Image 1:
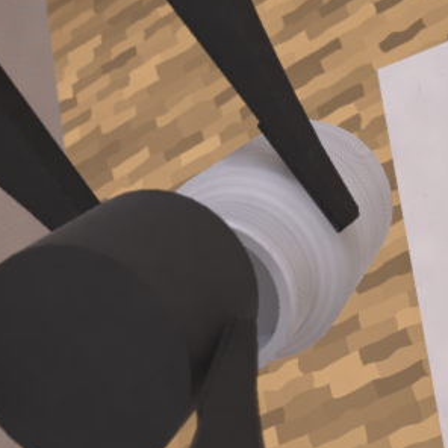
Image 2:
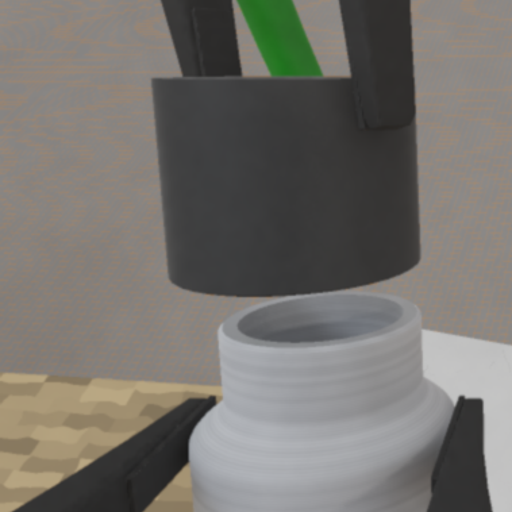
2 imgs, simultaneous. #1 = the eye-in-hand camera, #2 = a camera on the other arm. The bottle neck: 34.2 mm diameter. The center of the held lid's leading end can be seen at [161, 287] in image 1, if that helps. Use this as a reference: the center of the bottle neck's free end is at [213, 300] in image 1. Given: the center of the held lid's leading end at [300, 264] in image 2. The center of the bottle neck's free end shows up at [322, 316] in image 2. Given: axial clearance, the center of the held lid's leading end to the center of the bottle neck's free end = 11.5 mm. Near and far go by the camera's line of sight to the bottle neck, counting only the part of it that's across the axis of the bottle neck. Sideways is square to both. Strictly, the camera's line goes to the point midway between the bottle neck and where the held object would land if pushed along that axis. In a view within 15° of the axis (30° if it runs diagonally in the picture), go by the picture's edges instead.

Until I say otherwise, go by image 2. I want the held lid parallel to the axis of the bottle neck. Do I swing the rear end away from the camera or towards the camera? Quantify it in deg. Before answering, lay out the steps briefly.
If it were straight, the held lid would be seen about 77° from end-on
It's seen about 77° from end-on
Its rear end leans 77 - 77 = 0°
=> 0°
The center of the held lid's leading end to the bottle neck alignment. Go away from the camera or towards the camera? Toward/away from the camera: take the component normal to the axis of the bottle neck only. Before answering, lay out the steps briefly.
Image 2: leading end at [300, 264], bottle neck at [322, 316]
Image 1: leading end at [161, 287], bottle neck at [213, 300]
Let g be the gap along the axis, d the offset away from image 2's camera, and s the offset to the right in image 2
s ≈ -3.1 mm
In image 2 it looks 8.7 mm out along the axis: 0.96 g + 0.29 d = 8.7
In image 1 it looks -8.5 mm across the axis (right is positive): 0.98 d + 0.2 s = -8.5
Solving: g = 11.5 mm, d = -8.0 mm
=> away
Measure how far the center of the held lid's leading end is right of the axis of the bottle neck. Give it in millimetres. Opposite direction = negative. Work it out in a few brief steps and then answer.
Leading end at [300, 264], bottle neck at [322, 316]
Gap along the axis ≈ 11.5 mm
Pushed straight on, it lands at [304, 332]
Its miss has a component of 19.1 px left
Scale that way ≈ 6.14 px/mm
Offset = 19.1 / 6.14 = 3.1 mm
=> -3.1
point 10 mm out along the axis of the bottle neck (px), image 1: [192, 321]
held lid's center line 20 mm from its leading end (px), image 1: [108, 333]
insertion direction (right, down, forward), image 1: [0.21, -0.19, 0.96]
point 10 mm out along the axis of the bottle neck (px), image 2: [319, 261]
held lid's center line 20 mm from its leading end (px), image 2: [293, 143]
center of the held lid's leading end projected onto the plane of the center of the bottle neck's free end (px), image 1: [187, 265]
